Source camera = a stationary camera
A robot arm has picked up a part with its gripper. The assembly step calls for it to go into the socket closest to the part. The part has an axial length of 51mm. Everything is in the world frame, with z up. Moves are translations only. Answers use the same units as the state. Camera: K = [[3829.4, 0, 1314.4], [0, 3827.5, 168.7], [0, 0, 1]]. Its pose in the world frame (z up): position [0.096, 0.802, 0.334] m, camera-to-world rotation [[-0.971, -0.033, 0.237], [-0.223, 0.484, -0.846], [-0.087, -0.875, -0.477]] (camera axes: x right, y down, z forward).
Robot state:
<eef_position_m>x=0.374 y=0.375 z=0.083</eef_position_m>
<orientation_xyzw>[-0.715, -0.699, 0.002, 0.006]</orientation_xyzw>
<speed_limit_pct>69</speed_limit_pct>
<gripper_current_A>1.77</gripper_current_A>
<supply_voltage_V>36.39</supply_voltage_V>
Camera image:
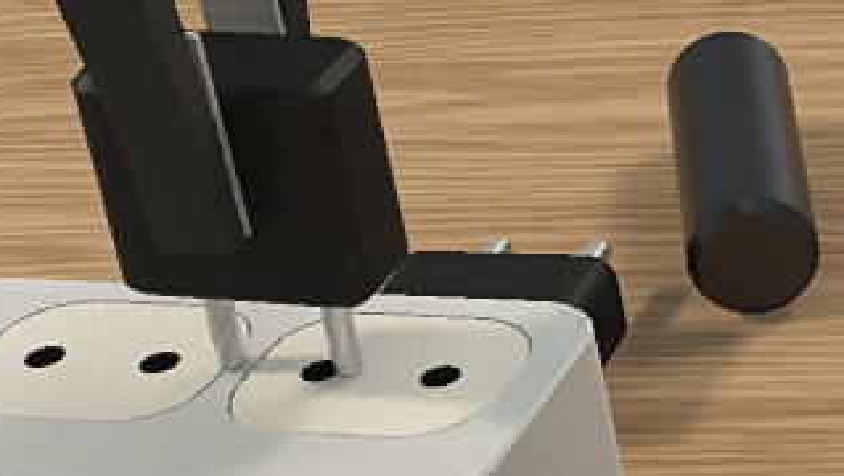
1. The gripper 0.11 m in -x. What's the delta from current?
x=-0.110 y=0.000 z=0.000
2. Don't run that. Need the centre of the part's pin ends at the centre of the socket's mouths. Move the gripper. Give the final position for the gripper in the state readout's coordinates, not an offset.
x=0.360 y=0.375 z=0.083
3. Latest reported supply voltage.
36.39 V
